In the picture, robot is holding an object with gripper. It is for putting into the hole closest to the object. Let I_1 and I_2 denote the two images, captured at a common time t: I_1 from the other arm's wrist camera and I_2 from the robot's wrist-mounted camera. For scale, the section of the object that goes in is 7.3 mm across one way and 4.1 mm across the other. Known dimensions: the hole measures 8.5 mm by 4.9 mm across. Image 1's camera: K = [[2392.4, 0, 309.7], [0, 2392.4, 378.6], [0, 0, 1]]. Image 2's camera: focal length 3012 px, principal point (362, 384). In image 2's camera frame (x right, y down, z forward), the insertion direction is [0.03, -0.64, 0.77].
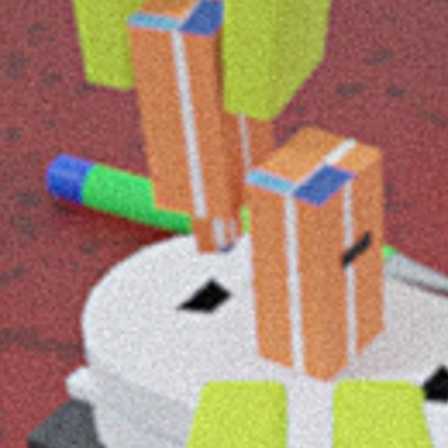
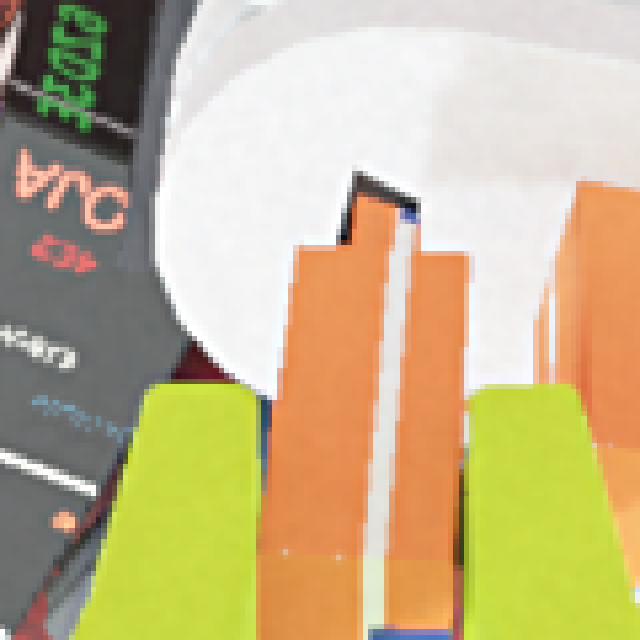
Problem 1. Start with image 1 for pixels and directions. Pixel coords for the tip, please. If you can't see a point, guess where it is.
(223, 241)
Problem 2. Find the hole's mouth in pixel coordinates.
(207, 299)
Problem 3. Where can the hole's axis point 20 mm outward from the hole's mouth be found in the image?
(196, 165)
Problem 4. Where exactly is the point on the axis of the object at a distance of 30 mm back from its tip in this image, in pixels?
(196, 34)
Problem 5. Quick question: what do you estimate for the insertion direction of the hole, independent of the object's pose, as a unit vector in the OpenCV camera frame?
[0.04, 0.78, 0.63]
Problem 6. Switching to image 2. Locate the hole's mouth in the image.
(378, 225)
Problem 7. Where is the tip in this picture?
(389, 240)
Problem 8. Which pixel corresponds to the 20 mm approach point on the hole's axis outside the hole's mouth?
(369, 426)
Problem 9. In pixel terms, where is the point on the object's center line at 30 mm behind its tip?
(358, 583)
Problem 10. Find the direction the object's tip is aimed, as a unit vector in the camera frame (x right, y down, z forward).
[0.06, -0.67, 0.74]
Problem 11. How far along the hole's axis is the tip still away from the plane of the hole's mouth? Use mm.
6.5 mm
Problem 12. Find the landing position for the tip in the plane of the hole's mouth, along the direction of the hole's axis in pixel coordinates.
(391, 178)
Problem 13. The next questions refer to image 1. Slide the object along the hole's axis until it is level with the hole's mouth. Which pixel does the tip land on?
(226, 283)
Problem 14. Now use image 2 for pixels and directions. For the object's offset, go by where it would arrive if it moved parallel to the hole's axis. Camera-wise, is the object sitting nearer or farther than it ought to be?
nearer
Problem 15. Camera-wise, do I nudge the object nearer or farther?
farther
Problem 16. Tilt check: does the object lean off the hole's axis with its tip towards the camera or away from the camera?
towards
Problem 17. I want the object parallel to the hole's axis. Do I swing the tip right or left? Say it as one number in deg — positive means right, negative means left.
-1.8
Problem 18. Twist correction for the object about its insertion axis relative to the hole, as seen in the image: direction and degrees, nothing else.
clockwise 10.9°
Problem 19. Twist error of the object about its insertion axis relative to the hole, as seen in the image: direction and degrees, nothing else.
counterclockwise 10.9°
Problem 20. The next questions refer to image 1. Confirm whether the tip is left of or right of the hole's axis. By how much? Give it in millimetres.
right, 2.5 mm
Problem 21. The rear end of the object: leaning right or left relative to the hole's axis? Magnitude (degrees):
left, 2.5°
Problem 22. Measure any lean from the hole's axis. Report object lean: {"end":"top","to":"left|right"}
{"end":"top","to":"left"}
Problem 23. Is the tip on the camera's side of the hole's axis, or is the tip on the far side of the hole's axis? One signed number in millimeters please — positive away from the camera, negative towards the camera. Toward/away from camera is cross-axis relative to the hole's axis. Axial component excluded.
2.9
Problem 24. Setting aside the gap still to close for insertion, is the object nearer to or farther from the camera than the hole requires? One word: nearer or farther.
farther
